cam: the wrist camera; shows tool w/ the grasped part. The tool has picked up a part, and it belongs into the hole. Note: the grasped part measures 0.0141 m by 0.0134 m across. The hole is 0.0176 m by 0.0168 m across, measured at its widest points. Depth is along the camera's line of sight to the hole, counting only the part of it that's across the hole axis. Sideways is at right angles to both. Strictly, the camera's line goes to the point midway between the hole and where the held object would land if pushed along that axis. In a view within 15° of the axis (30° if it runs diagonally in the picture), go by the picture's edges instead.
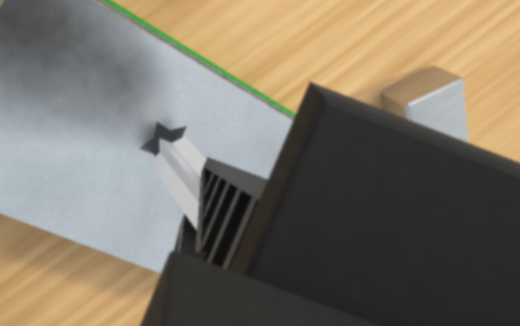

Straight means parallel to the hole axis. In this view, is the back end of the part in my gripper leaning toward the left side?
No
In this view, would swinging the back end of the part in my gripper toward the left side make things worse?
No
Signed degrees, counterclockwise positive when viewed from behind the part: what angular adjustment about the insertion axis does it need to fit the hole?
-12
